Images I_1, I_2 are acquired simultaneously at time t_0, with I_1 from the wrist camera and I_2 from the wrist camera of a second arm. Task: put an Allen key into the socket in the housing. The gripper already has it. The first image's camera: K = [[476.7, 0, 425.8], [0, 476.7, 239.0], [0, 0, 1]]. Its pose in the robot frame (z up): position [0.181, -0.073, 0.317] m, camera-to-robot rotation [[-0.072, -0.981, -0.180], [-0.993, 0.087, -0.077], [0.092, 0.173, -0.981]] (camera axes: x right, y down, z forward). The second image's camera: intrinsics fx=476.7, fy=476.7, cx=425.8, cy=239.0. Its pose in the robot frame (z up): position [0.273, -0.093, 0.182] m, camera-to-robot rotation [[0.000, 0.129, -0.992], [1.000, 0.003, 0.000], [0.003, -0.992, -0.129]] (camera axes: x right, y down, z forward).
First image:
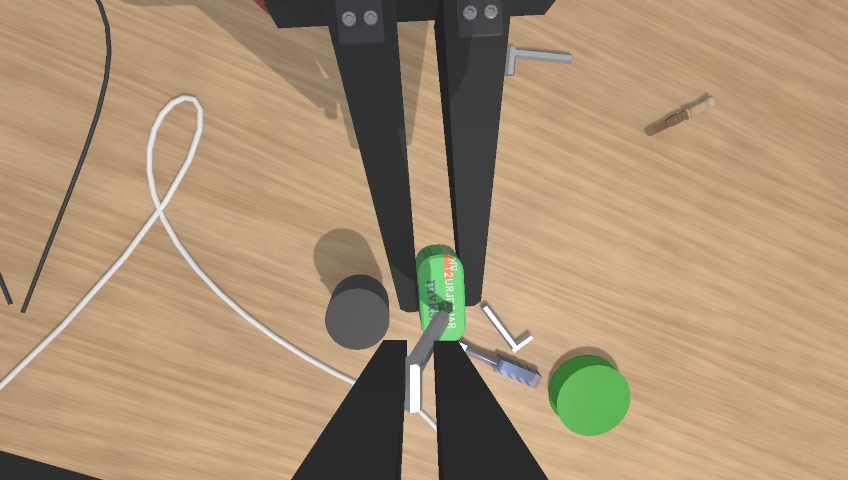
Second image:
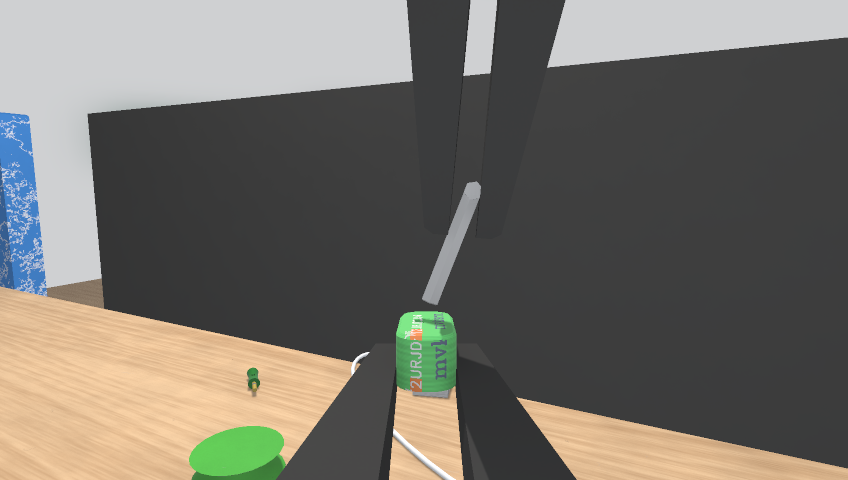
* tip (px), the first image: (442, 316)
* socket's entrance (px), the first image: (445, 307)
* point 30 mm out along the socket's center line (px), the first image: (457, 342)
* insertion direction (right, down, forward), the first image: [-0.10, -0.26, 0.96]
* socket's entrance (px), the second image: (423, 320)
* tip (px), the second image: (429, 301)
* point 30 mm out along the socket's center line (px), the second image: (423, 230)
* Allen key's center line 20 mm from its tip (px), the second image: (451, 246)
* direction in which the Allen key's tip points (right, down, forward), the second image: [-0.36, 0.93, 0.05]
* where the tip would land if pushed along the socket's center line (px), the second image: (429, 319)
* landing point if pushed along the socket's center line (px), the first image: (440, 310)

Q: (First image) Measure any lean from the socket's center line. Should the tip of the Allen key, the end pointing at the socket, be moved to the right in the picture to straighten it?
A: No

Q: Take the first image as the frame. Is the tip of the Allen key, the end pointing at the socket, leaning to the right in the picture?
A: Yes

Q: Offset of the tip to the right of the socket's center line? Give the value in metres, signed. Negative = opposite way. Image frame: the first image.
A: -0.002

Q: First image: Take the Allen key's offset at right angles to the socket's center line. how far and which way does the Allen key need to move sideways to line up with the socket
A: 2 mm right

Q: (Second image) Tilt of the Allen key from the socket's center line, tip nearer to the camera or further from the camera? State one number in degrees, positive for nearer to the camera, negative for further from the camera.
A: -1
